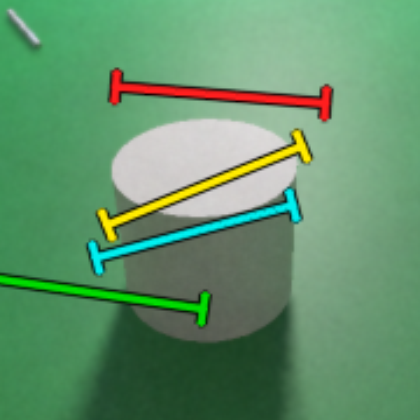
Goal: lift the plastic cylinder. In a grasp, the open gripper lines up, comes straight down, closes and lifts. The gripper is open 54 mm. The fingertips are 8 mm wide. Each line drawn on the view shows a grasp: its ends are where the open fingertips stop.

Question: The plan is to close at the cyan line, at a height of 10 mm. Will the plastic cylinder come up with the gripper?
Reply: Yes.
